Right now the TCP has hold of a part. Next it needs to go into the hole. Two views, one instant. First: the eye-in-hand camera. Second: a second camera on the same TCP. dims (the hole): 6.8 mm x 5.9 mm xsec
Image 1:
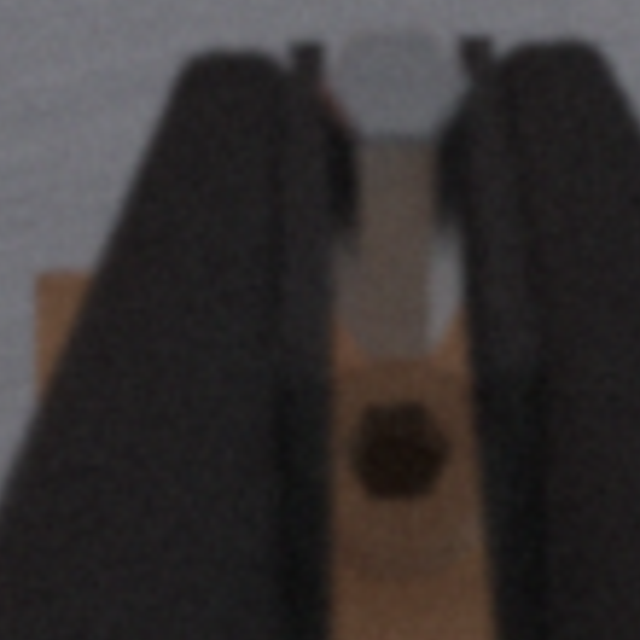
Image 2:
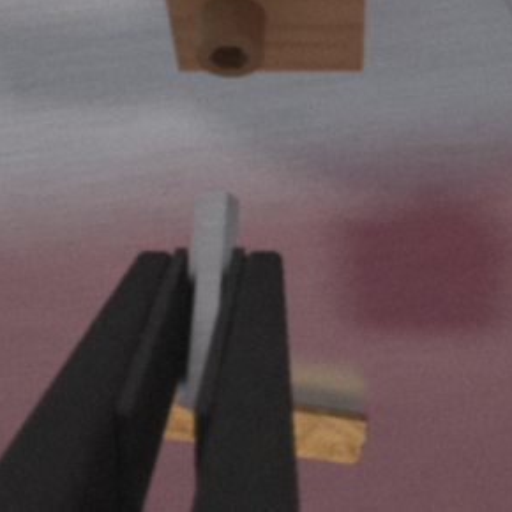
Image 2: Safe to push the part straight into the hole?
Yes. It's lined up and straight, so guide it straight in.
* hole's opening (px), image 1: (397, 450)
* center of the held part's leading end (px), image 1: (396, 308)
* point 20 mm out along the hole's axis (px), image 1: (396, 347)
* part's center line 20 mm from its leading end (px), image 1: (395, 171)
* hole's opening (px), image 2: (229, 57)
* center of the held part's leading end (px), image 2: (217, 198)
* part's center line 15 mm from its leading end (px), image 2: (210, 292)
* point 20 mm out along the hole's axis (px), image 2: (220, 160)
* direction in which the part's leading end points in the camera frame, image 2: [0.00, -0.77, 0.64]
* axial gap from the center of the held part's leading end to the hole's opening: 26.6 mm
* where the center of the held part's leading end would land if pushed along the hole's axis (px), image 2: (229, 57)
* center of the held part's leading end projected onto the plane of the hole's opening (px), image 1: (397, 451)
